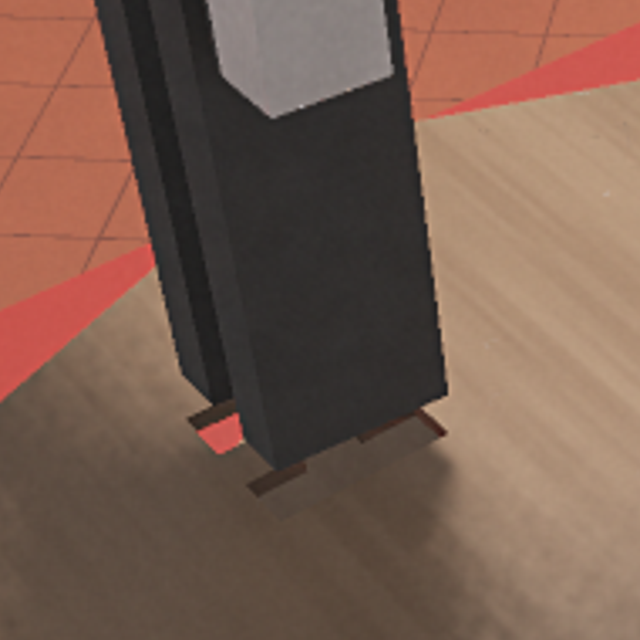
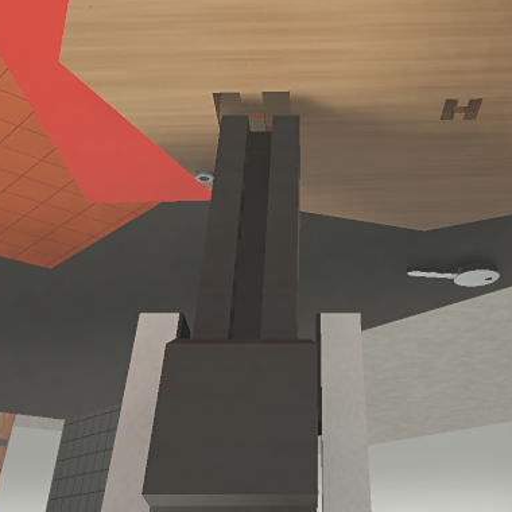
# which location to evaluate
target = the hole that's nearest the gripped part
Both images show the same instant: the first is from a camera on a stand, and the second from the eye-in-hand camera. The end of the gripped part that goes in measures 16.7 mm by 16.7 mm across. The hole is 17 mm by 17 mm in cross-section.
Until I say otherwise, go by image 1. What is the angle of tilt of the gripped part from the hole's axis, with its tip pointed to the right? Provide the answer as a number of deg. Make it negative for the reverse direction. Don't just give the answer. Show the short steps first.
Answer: Tip at (314, 384)
20 mm back along its center line: (278, 185)
If it were straight, that would be at (265, 194)
The difference has a component of 14.5 px to the right
At about 12.8 px/mm, that's 14.5 / 12.8 = 1.1 mm
Its tail end leans asin(1.1 / 20) = 3° that way, so its tip points to the left
Answer: -3

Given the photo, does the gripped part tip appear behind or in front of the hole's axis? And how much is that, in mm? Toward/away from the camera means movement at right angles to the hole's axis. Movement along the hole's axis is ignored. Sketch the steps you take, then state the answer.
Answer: Image 1: tip at (314, 384), hole at (316, 426)
Image 2: tip at (262, 138), hole at (253, 113)
Let g be the gap along the axis, d the offset away from image 1's camera, and s the offset to the right in image 1
s ≈ 0.7 mm
In image 1 it looks 3.5 mm out along the axis: 0.76 g + 0.66 d = 3.5
In image 2 it looks 2.3 mm across the axis (right is positive): -0.96 d + 0.27 s = 2.3
Solving: g = 6.5 mm, d = -2.2 mm
Answer: in front, 2.2 mm

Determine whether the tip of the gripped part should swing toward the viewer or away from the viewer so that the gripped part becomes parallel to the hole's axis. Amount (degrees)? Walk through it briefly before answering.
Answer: If it were straight, the gripped part would be seen about 50° from end-on
It's seen about 53° from end-on
Its tail end leans 53 - 50 = 3° away from the viewer, so its tip points toward the viewer
Answer: away, 3°
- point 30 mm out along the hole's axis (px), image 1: (243, 144)
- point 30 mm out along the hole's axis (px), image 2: (247, 241)
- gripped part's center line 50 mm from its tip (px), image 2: (245, 390)
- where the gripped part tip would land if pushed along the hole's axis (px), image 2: (263, 113)
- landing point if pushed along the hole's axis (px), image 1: (328, 440)

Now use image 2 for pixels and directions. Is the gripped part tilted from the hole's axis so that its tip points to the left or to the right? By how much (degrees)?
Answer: right, 2°

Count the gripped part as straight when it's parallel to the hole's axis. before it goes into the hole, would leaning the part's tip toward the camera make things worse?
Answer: no
